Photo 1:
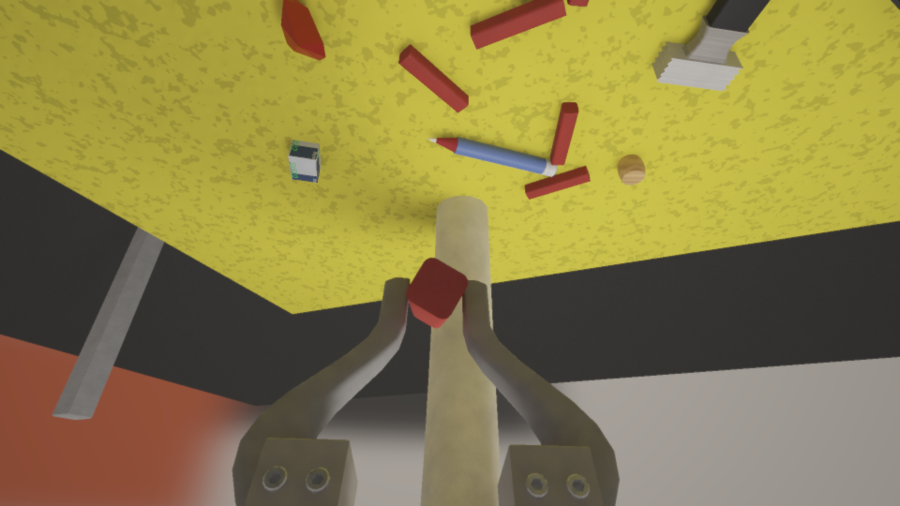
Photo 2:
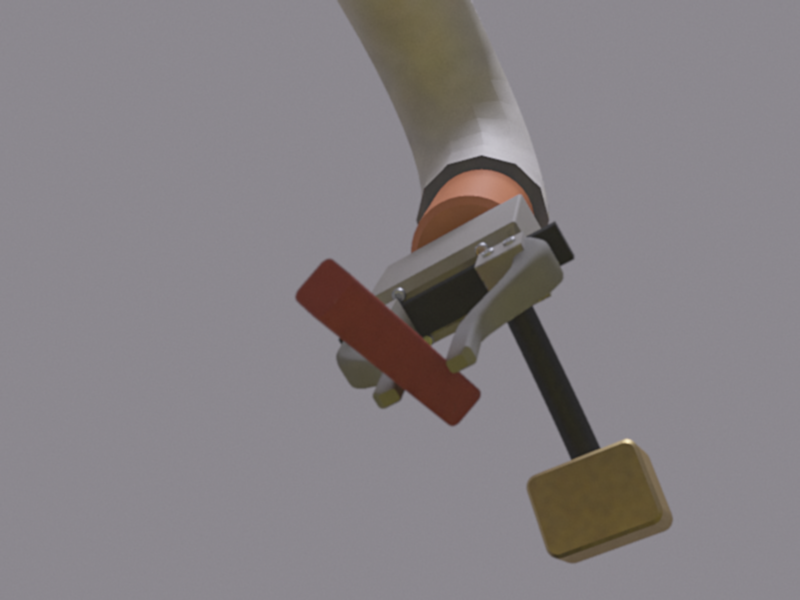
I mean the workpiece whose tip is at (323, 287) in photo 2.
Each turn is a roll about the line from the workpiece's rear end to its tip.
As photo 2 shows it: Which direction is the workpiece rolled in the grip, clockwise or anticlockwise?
anticlockwise
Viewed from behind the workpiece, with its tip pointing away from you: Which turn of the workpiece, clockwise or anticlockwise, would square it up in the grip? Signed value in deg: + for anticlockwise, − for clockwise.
28
